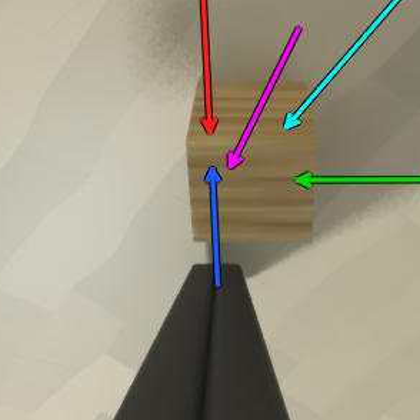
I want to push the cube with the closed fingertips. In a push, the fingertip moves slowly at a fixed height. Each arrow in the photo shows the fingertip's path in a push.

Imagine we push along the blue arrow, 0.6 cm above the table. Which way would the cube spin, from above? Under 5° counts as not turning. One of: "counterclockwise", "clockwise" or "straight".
clockwise
